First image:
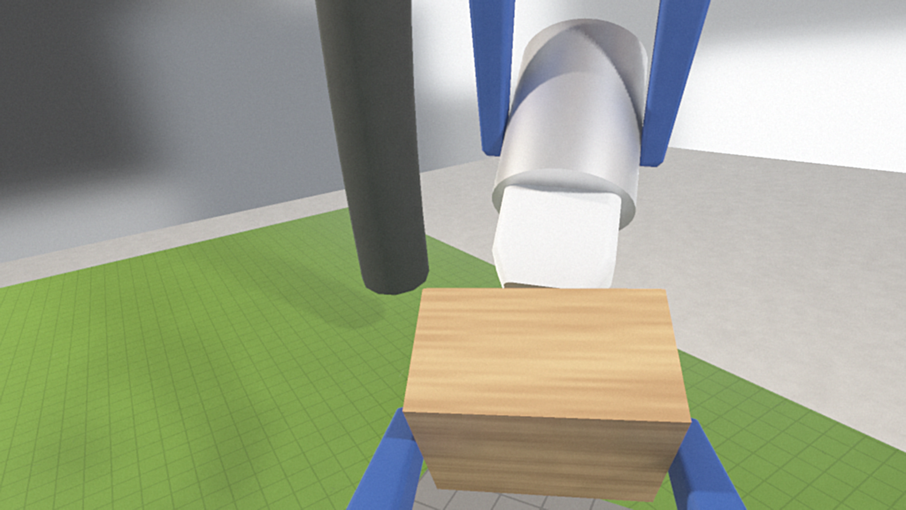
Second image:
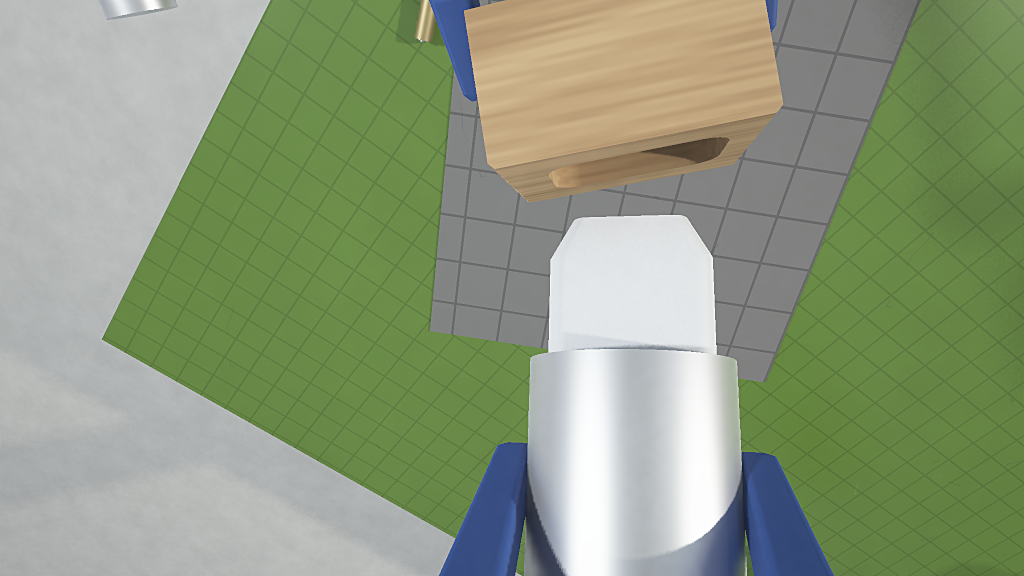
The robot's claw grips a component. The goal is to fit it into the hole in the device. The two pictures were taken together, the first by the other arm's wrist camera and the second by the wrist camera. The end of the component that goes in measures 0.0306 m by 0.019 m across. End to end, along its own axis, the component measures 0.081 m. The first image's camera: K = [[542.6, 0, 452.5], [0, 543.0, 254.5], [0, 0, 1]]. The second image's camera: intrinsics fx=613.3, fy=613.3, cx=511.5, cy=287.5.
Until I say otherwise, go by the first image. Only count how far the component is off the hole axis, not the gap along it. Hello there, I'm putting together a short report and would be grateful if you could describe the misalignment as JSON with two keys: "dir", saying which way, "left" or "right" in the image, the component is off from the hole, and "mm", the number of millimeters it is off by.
{"dir": "right", "mm": 3}
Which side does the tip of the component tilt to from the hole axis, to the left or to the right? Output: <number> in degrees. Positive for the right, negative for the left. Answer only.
-9
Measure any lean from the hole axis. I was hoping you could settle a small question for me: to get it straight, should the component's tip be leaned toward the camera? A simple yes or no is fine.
Yes
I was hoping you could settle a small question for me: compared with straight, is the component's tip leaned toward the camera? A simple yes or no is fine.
No
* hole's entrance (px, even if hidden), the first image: [534, 339]
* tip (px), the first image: [547, 297]
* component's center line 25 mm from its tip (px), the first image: [560, 214]
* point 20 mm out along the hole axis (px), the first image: [534, 274]
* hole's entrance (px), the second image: [636, 165]
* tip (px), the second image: [629, 227]
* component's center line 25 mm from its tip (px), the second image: [630, 349]
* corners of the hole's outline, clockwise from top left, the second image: [545, 170], [734, 133], [715, 160], [558, 190]
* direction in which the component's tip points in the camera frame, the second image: [0.04, -0.97, 0.23]
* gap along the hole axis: 12 mm
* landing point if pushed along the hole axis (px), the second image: [619, 168]
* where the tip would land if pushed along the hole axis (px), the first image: [548, 339]
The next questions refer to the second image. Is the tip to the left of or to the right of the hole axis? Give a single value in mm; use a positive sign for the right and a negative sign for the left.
-3
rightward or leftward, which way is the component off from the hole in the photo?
leftward
